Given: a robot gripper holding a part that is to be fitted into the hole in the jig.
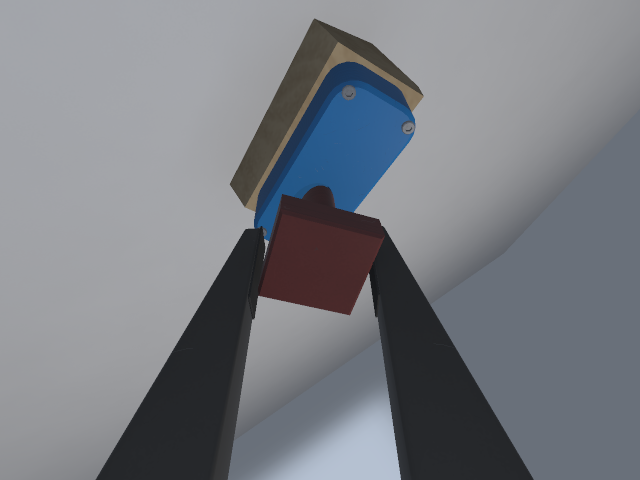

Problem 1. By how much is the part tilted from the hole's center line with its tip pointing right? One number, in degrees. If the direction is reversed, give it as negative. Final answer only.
0

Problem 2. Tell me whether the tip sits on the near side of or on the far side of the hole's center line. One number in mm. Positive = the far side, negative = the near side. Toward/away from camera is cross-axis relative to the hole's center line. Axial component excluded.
-4

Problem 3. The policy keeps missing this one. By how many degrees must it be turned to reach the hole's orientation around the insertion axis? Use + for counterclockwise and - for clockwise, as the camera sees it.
-13°

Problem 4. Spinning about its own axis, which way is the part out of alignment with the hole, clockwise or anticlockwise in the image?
It's out anticlockwise.

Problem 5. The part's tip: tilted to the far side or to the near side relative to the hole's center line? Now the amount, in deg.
Far side, 11 degrees

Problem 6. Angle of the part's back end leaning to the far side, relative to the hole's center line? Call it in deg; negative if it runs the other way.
-11

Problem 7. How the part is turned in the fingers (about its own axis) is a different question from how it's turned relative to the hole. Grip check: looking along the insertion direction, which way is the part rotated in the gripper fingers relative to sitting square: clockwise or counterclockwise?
Clockwise

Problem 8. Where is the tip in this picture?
(315, 211)

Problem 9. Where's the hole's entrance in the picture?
(309, 207)

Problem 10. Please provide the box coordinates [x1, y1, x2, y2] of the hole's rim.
[286, 183, 333, 229]

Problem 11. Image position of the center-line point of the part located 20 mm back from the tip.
(316, 235)

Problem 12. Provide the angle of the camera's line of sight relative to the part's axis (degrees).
26 degrees

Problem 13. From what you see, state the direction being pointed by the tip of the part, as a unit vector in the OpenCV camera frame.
[-0.03, -0.50, 0.86]

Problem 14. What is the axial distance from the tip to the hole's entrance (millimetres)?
9 mm

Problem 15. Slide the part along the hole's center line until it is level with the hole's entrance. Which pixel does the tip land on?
(315, 199)

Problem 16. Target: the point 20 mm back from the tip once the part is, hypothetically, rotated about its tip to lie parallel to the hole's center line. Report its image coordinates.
(316, 243)
